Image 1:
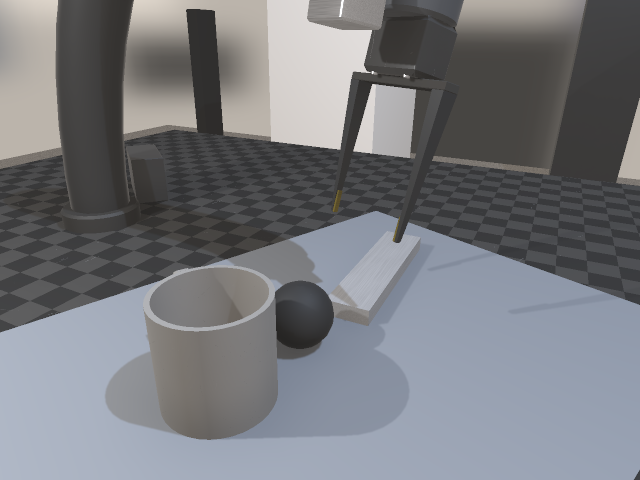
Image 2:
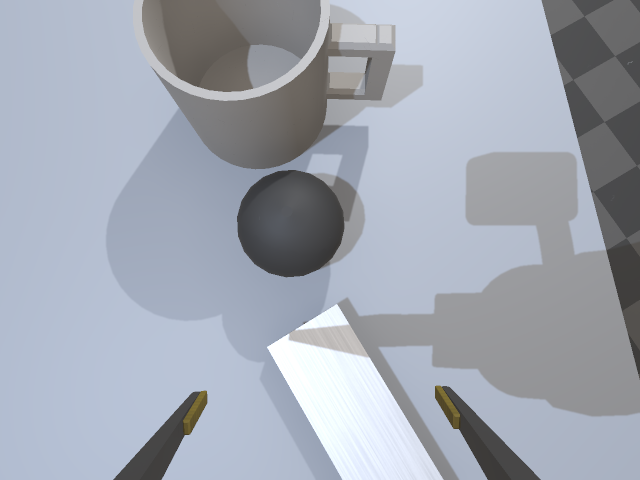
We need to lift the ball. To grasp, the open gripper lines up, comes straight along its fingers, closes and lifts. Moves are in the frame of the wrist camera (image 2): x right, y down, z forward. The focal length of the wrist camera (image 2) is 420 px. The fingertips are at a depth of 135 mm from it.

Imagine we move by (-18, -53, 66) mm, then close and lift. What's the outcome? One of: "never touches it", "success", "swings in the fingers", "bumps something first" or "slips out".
success

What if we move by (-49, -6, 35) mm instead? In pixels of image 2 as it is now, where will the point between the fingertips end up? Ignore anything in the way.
(200, 346)

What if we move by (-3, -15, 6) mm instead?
(313, 341)
